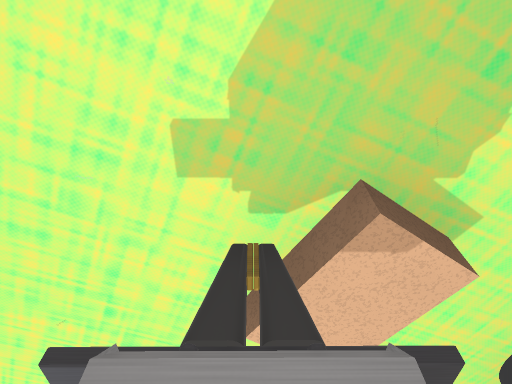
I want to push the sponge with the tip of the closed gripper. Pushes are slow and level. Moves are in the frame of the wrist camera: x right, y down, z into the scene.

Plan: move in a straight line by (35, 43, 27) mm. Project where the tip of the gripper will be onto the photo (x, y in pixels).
(318, 320)

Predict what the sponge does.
It slides, and turns counterclockwise by about 35° (seen from above).

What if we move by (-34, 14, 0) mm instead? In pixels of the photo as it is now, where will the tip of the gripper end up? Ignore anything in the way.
(177, 281)

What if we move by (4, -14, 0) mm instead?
(262, 218)

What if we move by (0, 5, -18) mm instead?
(252, 270)
